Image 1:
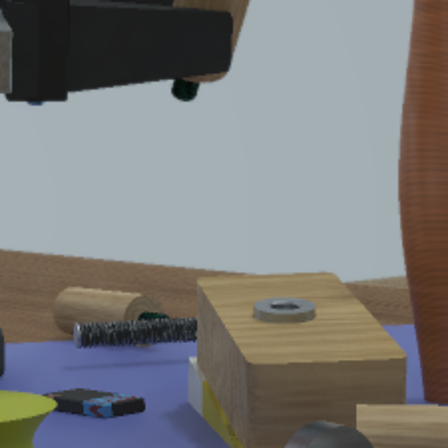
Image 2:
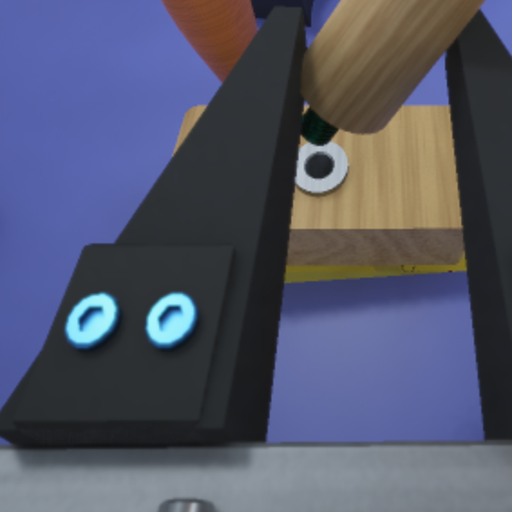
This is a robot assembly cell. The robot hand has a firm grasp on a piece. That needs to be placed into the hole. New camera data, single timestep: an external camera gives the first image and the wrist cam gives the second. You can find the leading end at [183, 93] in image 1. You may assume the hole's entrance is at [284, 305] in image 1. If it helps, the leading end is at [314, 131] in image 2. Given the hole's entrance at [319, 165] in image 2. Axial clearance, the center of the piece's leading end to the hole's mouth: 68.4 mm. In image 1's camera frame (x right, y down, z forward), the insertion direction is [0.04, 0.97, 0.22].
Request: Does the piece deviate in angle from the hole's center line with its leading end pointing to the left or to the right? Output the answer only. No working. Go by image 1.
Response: left
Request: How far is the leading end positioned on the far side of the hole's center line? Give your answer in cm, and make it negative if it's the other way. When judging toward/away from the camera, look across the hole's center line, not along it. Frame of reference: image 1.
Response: -1.13
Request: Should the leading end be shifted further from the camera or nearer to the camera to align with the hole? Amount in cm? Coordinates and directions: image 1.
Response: further, 1.13 cm
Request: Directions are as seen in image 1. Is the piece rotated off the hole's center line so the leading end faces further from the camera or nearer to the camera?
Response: further
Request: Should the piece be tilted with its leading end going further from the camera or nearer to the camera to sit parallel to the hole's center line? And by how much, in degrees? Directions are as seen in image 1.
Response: nearer, 29°
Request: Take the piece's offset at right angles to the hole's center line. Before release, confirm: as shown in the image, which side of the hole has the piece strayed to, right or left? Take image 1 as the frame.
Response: Left
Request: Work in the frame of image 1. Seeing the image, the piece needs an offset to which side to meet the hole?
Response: The right
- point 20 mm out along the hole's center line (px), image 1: [284, 242]
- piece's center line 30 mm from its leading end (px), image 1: [207, 14]
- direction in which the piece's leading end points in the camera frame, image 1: [-0.13, 0.72, 0.68]
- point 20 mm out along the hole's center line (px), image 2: [315, 131]
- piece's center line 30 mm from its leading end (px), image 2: [388, 30]
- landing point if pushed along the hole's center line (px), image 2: [331, 264]
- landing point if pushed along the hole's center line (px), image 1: [185, 314]
